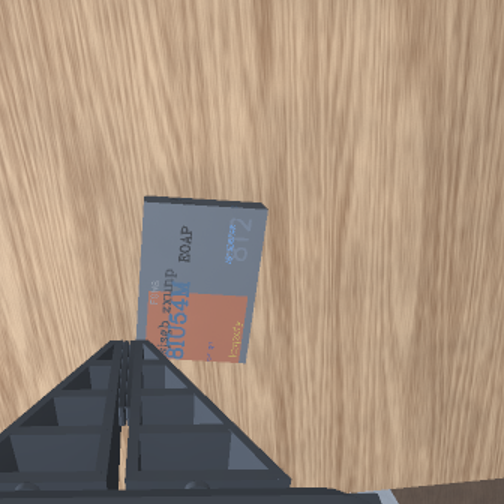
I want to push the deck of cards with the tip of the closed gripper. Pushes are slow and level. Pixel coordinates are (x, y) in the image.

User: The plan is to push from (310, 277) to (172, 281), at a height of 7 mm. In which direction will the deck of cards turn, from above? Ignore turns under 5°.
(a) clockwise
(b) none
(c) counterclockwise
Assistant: b

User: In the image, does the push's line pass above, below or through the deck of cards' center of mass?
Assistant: Through it

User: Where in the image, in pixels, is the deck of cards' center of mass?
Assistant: (196, 281)

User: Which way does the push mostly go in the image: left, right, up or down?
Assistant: left
